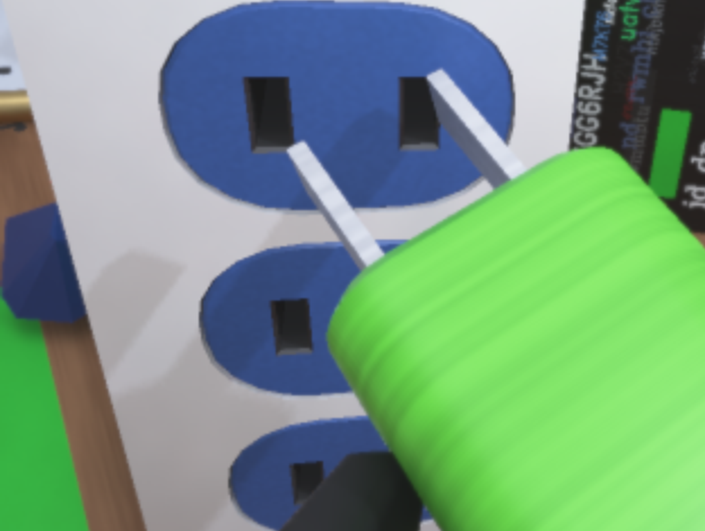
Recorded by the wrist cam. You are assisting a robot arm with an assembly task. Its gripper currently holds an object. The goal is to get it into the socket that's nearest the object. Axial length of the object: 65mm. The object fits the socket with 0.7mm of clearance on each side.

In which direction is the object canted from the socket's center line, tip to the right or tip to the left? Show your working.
Tip at (372, 127)
30 mm back along its center line: (570, 387)
If it were straight, that would be at (367, 415)
The difference has a component of 209.5 px to the right
At about 14.87 px/mm, that's 209.5 / 14.87 = 14.1 mm
Its back end leans asin(14.1 / 30) = 28° that way, so its tip points to the left
=> Left
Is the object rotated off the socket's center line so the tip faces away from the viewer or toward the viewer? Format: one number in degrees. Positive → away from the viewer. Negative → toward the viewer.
-6
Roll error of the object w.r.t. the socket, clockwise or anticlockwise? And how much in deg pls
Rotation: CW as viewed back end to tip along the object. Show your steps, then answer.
Across its tip, its midline runs from (295, 169) to (445, 89)
Matched to the socket, that would run from (291, 155) to (446, 102)
So it's rolled about 14° anticlockwise
=> 14 degrees anticlockwise
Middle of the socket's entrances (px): (346, 115)
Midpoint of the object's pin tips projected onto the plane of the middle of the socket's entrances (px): (373, 95)
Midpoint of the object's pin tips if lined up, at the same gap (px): (344, 148)
